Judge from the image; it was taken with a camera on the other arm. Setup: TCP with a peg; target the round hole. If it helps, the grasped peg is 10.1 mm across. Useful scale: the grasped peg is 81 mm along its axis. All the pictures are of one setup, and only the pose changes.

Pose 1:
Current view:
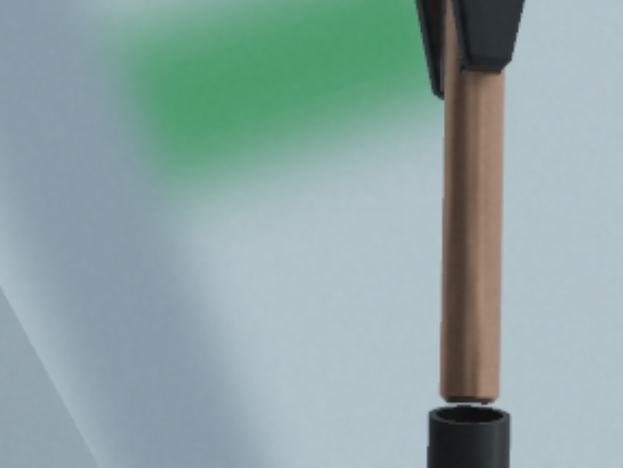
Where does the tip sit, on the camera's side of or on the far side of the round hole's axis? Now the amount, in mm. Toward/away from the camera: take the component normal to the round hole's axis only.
Far side, 4.1 mm

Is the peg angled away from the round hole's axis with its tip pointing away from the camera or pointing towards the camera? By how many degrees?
Towards, 12 degrees

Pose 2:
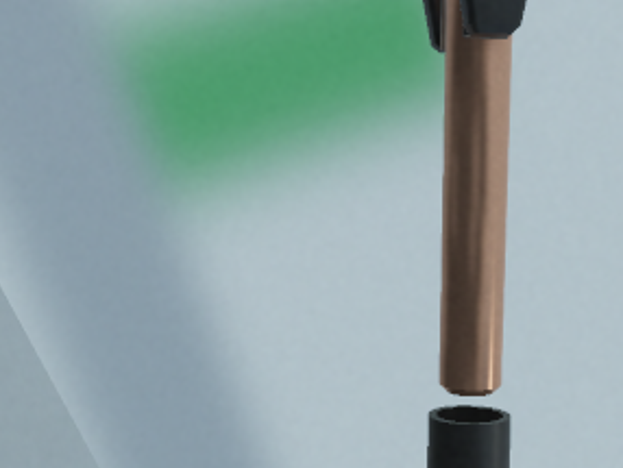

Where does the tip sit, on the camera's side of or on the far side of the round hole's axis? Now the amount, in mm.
0.0 mm

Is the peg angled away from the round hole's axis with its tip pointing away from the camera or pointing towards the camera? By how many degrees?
0 degrees

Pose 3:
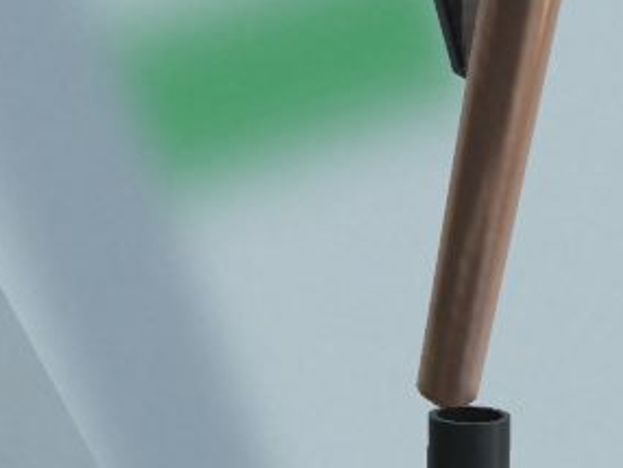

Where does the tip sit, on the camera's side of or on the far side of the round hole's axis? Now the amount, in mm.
Camera's side, 1.0 mm

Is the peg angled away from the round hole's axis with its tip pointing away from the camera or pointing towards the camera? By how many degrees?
Away, 22 degrees

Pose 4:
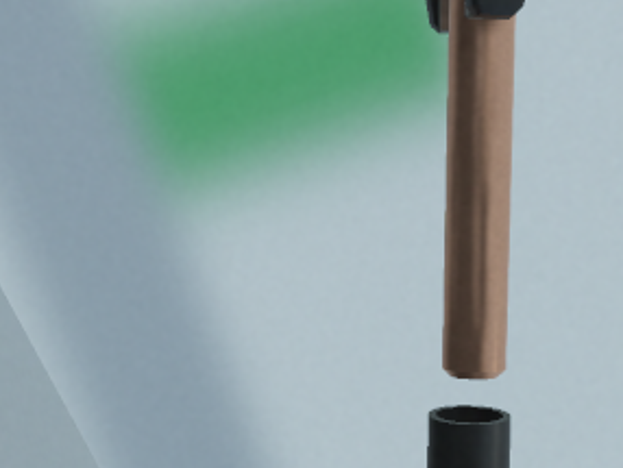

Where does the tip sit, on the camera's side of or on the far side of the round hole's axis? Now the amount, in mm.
Camera's side, 3.0 mm

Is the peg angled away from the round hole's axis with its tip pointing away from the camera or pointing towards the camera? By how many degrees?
Towards, 4 degrees

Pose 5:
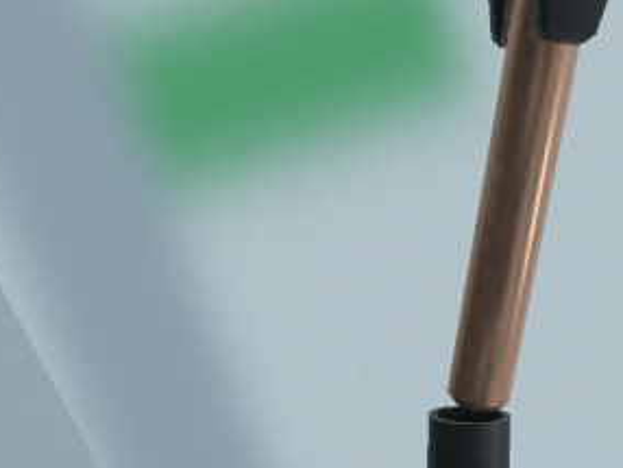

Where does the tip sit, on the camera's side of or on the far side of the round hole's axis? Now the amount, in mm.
Camera's side, 3.1 mm

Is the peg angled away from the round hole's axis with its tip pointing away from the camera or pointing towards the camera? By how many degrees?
Away, 7 degrees

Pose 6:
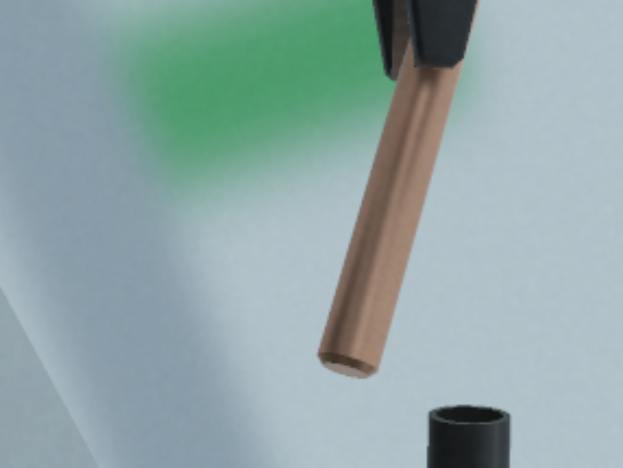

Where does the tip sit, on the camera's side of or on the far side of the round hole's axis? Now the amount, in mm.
Camera's side, 4.6 mm

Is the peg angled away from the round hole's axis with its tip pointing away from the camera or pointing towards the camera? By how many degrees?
Towards, 24 degrees

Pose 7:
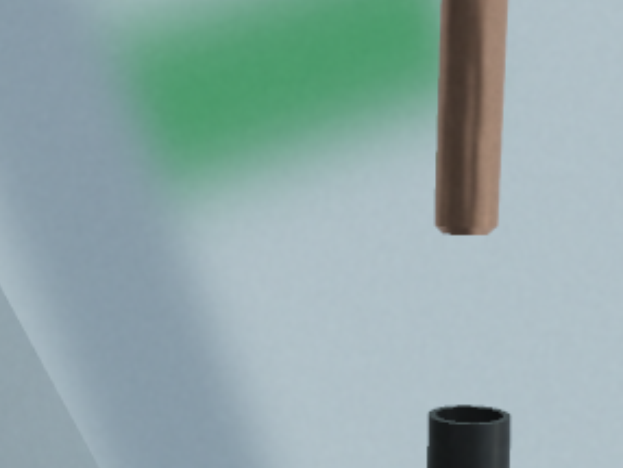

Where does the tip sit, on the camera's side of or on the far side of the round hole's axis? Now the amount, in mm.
Far side, 1.0 mm

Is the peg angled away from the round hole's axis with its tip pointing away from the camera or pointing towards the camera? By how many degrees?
Away, 3 degrees

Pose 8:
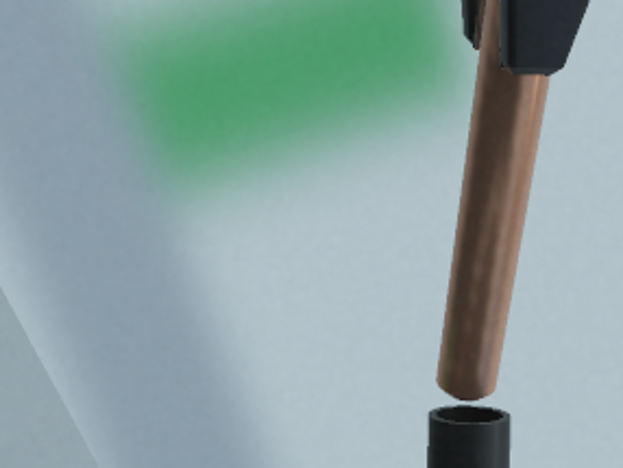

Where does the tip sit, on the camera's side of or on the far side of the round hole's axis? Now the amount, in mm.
Far side, 4.7 mm

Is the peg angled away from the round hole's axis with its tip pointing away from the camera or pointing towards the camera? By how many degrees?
Away, 20 degrees
